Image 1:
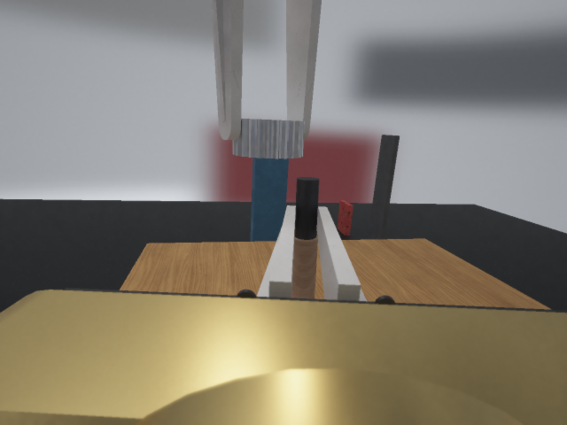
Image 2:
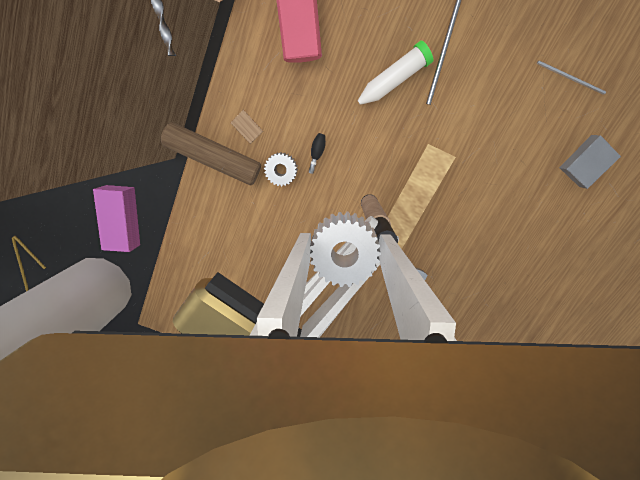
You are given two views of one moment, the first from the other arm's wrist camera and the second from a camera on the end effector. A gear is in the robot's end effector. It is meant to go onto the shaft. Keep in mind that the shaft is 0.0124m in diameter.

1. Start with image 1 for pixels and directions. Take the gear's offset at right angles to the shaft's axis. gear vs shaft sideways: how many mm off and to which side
21.1 mm, left
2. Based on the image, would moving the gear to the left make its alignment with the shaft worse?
Yes
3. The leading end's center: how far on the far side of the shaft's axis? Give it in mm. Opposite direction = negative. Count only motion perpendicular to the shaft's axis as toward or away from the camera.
-12.0
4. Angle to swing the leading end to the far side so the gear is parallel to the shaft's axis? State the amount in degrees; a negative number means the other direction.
-1.2
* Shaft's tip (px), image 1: x=308, y=178
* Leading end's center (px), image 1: x=268, y=154
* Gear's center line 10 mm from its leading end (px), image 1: x=268, y=134
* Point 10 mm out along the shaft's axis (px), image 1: x=308, y=160
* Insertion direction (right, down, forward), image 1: [-0.03, 0.97, 0.25]
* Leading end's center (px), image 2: x=344, y=243
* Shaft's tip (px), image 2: x=386, y=241
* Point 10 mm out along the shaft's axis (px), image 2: x=389, y=246
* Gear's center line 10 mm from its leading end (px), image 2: x=344, y=250
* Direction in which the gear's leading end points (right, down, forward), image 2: [0.03, -0.32, 0.95]
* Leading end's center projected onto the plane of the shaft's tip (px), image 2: x=343, y=236
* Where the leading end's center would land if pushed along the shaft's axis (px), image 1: x=267, y=180
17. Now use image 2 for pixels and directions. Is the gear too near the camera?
Yes
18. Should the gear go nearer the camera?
No
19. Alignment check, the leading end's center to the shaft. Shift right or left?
Right
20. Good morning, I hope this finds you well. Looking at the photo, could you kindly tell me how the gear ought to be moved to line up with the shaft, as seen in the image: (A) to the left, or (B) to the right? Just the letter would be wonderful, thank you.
B
